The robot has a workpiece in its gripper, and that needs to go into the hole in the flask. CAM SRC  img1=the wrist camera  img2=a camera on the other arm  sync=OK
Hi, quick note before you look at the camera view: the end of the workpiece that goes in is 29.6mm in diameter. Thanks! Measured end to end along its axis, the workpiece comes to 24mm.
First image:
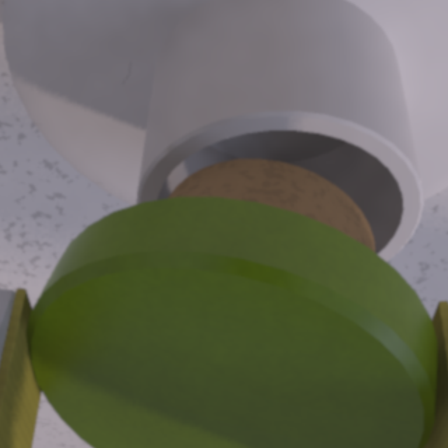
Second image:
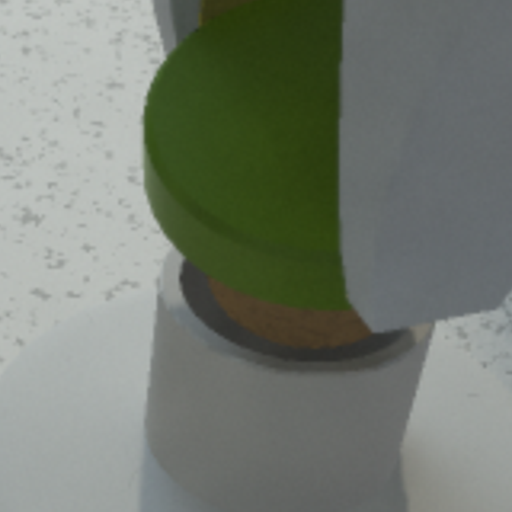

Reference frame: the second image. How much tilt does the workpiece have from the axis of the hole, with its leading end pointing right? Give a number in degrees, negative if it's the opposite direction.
2
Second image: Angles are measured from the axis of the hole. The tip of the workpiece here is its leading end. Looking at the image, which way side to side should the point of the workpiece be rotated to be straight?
Left
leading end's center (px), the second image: (310, 264)
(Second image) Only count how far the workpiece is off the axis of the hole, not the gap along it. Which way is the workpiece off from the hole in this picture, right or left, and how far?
Right, 0.9 mm
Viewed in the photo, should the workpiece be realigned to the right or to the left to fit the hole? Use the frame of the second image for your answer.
Left
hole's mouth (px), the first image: (280, 217)
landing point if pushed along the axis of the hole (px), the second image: (304, 294)
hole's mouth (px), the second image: (299, 285)
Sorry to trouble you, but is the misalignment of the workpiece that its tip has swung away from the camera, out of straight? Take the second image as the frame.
Yes
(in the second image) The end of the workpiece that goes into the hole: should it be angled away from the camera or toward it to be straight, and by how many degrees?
Toward the camera, 14°
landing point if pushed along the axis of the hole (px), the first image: (265, 217)
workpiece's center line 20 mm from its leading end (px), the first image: (229, 377)
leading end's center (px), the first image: (265, 246)
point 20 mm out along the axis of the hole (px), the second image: (326, 143)
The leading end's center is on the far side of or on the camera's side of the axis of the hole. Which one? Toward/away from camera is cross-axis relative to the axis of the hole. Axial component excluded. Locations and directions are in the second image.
camera's side
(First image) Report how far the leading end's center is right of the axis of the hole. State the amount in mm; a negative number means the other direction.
-1.8
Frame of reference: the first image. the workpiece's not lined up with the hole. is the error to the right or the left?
to the left
